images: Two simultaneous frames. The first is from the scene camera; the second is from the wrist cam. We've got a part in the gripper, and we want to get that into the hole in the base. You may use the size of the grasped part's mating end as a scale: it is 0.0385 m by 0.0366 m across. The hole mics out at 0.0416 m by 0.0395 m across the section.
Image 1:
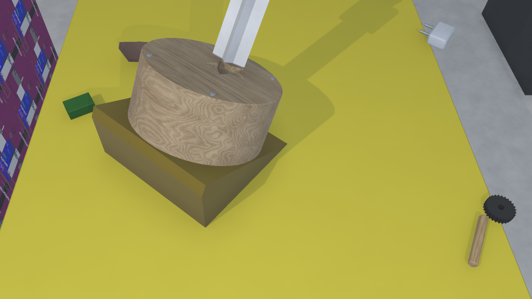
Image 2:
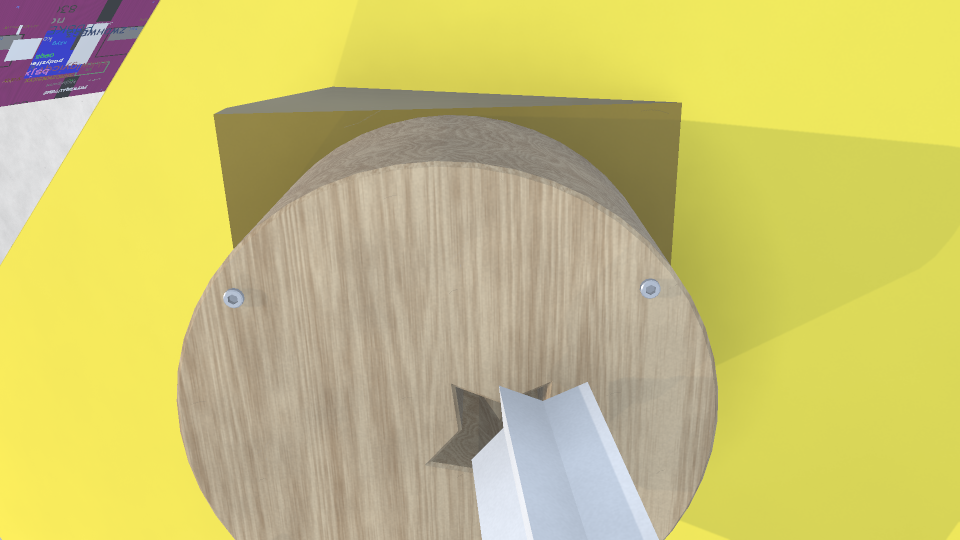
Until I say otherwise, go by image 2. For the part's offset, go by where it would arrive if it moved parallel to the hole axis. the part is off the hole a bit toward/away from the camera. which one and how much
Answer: toward, 5 mm
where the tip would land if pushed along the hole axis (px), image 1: [228, 65]
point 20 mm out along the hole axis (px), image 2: [504, 485]
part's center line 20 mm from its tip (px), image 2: [553, 478]
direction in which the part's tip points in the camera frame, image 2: [-0.09, -0.35, 0.93]
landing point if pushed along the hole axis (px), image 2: [539, 422]
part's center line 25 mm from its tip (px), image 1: [237, 38]
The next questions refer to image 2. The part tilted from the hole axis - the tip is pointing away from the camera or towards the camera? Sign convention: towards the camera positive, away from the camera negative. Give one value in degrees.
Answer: 0
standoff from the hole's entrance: 6 mm
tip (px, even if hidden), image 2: [541, 434]
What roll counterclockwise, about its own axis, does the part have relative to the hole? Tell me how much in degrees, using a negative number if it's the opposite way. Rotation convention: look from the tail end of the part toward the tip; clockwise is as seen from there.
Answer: -1
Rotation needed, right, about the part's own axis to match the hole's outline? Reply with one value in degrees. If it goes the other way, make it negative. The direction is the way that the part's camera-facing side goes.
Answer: -1
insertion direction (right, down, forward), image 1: [-0.32, 0.82, 0.46]
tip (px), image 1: [229, 60]
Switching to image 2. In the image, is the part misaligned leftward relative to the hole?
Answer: No
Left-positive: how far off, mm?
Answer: -11 mm
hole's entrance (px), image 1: [226, 68]
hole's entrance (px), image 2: [502, 441]
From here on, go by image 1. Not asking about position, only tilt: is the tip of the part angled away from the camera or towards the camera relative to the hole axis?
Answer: towards
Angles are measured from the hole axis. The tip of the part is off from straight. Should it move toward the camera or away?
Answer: away
